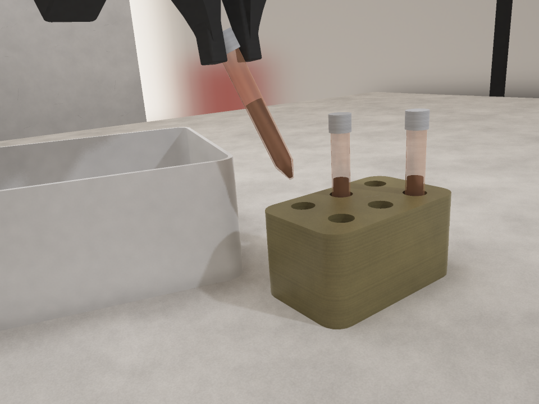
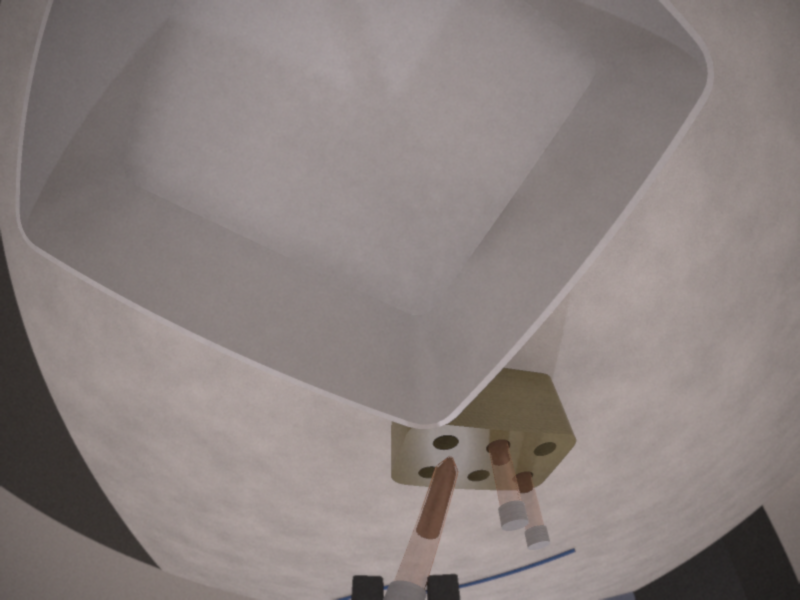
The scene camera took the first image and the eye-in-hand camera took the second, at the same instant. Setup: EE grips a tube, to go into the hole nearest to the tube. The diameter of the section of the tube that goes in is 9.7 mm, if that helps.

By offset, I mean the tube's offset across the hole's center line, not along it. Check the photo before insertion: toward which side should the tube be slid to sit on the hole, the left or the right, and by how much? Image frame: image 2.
The left, 1.3 mm

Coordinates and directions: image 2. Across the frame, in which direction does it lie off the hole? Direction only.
right

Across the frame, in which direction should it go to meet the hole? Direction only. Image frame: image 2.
left

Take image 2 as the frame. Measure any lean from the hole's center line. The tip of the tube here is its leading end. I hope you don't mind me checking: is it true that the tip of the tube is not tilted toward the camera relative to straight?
Yes

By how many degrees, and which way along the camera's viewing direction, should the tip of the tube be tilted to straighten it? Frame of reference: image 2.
17.5° toward the camera

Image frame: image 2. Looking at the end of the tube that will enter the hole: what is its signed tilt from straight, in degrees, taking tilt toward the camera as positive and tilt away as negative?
-17.5°

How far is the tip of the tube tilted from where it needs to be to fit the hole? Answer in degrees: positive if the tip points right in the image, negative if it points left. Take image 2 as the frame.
+14.7°

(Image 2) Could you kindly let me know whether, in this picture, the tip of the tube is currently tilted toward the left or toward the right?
The tip is tilted toward the right.

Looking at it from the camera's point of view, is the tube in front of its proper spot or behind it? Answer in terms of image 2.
front

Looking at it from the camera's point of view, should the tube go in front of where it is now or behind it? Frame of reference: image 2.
behind

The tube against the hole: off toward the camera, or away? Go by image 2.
toward the camera
